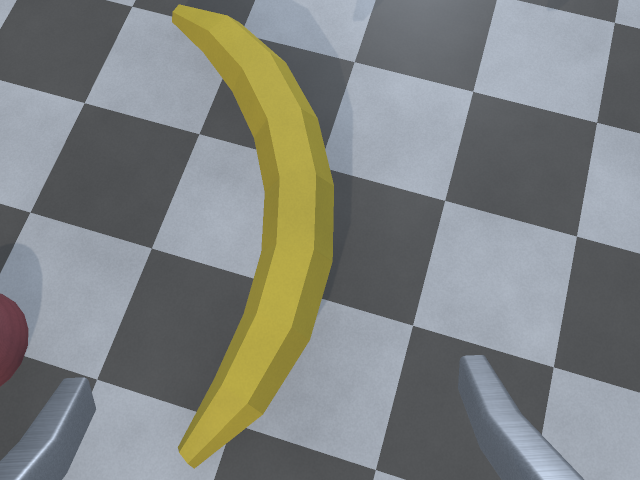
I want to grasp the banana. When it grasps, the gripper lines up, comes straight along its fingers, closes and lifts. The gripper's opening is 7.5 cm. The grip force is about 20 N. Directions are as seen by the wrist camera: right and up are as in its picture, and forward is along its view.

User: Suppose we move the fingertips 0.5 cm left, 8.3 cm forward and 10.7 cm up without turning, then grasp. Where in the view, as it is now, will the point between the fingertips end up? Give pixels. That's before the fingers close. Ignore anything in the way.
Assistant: (278, 14)

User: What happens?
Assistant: The fingers miss it, and close on air.
